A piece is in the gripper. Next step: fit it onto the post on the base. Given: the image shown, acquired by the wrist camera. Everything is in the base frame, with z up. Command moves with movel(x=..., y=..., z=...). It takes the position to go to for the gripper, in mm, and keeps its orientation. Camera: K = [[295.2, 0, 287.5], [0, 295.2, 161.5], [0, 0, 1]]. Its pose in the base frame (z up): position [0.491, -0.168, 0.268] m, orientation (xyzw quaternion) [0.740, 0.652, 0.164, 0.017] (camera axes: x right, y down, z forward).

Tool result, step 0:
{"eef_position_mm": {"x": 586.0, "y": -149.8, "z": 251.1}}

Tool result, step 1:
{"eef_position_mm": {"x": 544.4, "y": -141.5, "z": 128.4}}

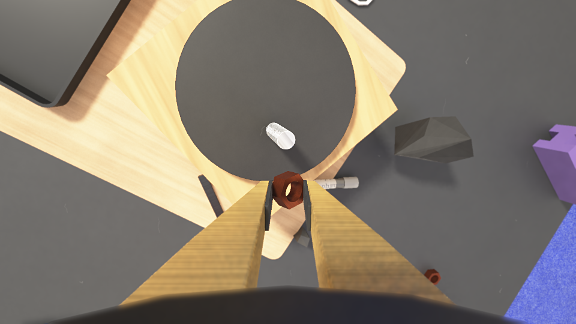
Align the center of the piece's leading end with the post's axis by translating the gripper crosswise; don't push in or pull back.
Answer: movel(x=520.7, y=-136.3, z=128.4)
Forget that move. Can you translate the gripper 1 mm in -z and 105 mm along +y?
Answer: movel(x=544.4, y=-36.5, z=127.4)
